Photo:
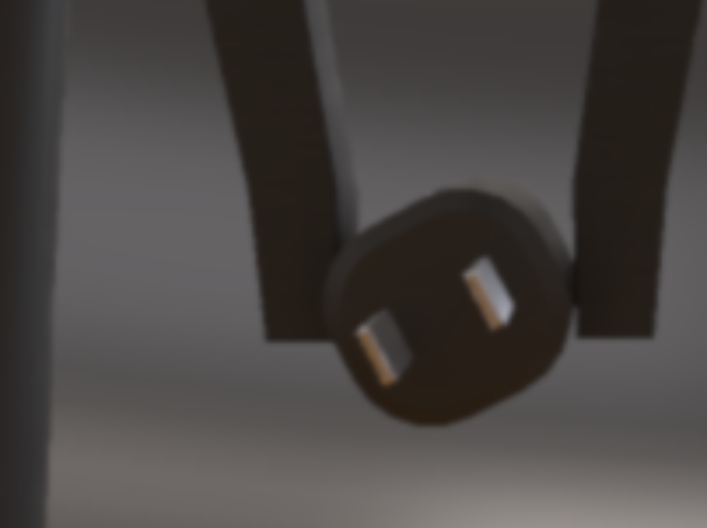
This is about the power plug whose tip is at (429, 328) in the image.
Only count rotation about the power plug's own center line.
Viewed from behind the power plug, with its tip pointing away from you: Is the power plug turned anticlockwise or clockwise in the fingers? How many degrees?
clockwise, 27°

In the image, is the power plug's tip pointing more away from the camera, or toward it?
toward
